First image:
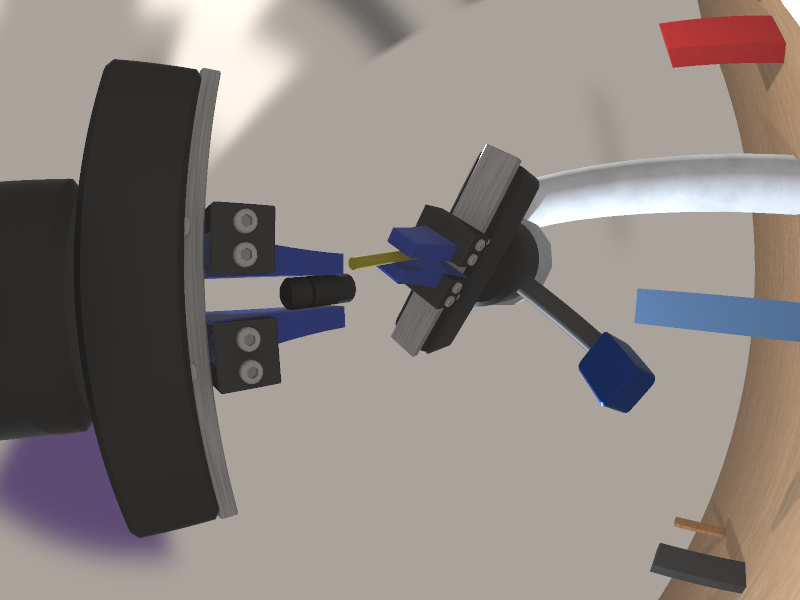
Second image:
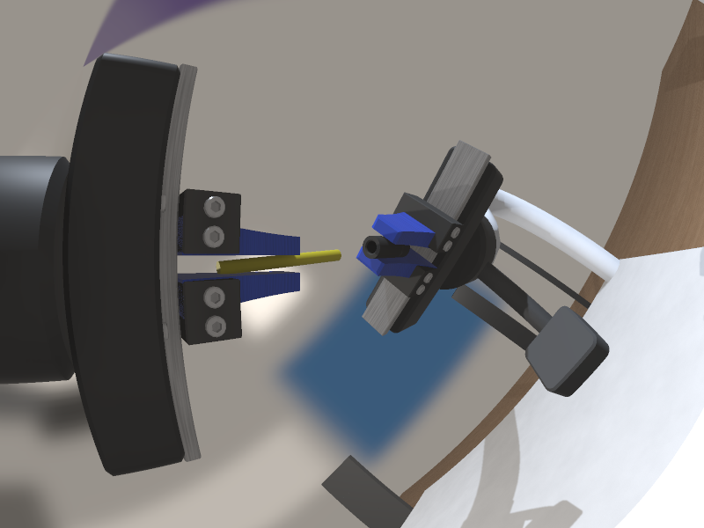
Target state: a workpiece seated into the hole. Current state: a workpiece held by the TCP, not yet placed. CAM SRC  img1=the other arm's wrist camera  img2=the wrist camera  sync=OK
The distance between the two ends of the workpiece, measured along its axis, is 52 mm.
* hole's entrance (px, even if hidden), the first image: (346, 287)
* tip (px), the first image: (352, 263)
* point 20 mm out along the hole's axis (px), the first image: (385, 283)
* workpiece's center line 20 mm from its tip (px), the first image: (387, 258)
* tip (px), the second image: (337, 255)
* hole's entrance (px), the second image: (371, 247)
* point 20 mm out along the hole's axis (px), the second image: (336, 247)
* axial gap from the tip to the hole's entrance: 0.99 cm
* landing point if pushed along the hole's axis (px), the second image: (353, 254)
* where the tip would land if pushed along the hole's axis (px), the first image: (332, 264)
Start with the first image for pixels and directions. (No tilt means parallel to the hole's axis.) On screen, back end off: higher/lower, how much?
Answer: Higher, 5°
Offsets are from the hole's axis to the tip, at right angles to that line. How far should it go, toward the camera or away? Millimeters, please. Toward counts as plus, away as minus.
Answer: +6.5 mm
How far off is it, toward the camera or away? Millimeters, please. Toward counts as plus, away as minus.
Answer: -6.5 mm
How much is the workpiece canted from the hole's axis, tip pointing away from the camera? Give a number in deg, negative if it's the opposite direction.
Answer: -1
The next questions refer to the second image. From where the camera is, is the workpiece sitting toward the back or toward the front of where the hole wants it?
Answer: back
